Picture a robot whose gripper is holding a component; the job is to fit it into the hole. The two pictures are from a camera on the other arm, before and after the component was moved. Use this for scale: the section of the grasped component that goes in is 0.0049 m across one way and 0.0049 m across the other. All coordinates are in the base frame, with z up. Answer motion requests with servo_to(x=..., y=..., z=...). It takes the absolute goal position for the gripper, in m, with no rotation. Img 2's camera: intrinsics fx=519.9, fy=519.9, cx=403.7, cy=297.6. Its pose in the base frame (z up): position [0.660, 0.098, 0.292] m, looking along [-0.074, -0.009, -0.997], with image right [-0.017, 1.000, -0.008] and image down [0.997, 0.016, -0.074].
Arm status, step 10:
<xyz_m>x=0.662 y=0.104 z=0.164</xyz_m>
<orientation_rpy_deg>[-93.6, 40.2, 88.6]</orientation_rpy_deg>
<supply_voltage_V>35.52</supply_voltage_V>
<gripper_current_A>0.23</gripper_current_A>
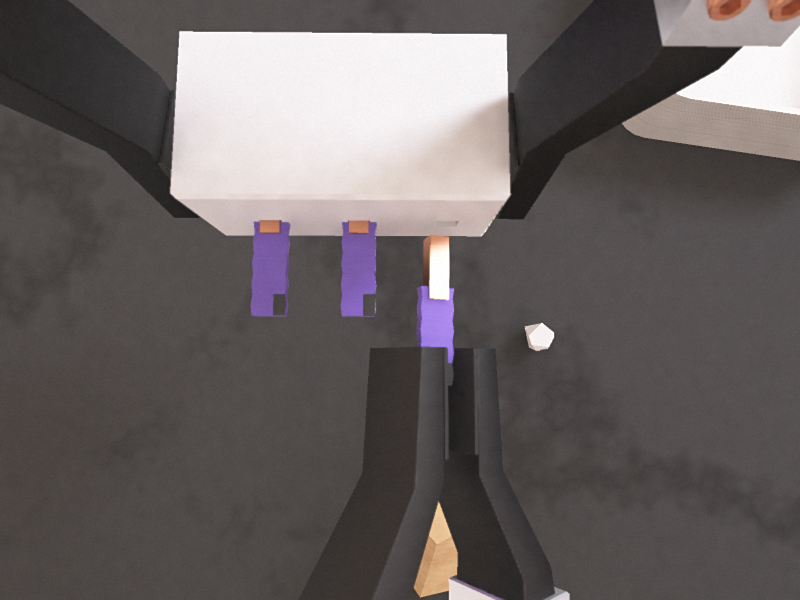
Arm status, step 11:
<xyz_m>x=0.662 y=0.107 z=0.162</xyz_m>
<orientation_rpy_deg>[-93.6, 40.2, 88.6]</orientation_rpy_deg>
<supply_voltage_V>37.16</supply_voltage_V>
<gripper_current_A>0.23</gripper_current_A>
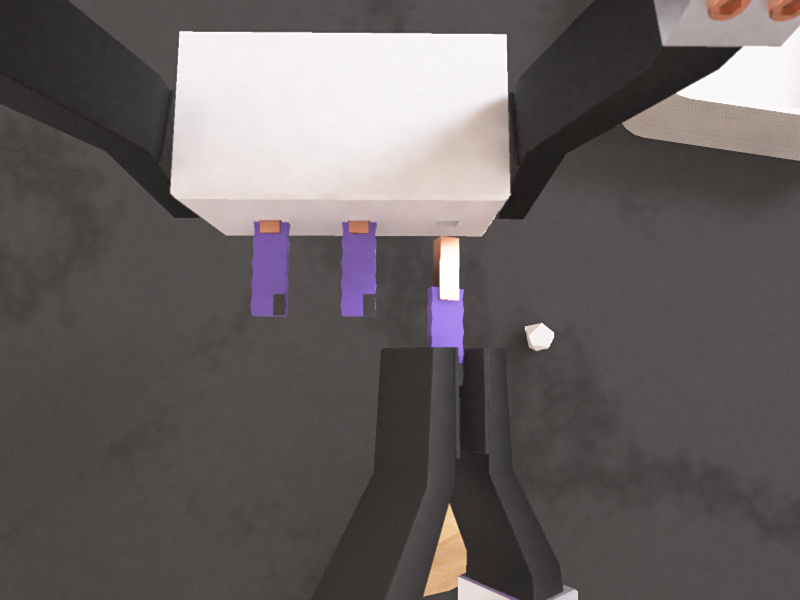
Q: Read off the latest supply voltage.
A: 37.16 V
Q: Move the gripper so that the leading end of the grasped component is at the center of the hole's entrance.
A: servo_to(x=0.658, y=0.107, z=0.162)
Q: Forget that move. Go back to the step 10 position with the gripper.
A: servo_to(x=0.662, y=0.104, z=0.164)
